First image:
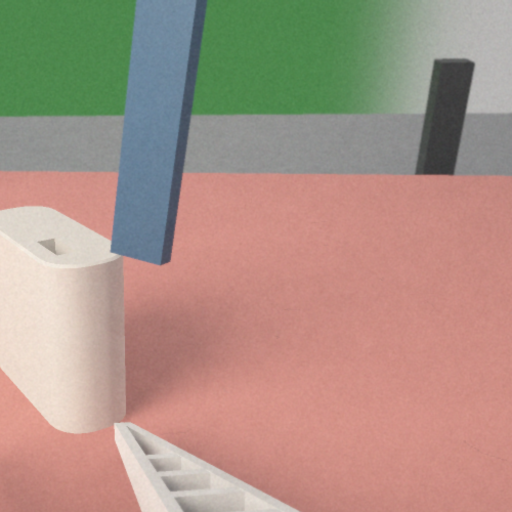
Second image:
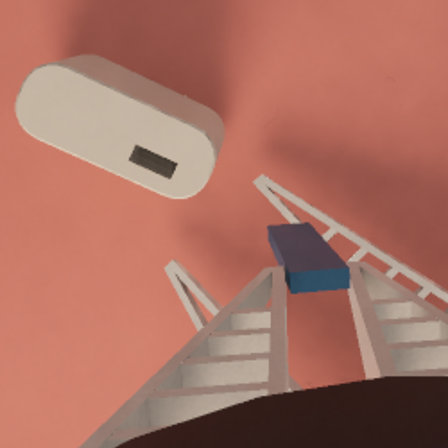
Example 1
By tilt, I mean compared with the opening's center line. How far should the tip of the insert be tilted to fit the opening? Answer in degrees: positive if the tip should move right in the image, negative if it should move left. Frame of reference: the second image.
+4°
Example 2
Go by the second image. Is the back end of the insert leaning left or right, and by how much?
Right, 4°
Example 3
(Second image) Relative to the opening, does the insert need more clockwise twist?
Yes.
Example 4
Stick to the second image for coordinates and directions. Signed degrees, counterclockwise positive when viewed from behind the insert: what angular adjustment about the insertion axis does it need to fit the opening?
-29
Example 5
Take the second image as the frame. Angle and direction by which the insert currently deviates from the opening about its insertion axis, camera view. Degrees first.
29° counterclockwise
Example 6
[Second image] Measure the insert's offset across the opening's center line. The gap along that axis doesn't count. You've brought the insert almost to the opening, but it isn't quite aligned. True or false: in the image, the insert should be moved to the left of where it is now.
True
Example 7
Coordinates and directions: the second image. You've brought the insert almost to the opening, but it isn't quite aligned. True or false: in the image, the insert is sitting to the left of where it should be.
False
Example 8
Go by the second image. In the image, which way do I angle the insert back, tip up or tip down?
Tip up
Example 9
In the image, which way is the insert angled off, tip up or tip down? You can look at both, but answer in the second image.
Tip down
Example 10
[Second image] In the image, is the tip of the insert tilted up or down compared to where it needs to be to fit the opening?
down
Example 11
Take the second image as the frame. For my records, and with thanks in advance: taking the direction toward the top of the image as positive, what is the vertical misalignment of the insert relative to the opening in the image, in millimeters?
-18.7 mm
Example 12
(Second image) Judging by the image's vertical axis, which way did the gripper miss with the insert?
Down
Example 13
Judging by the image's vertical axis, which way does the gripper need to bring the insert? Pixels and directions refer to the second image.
Up
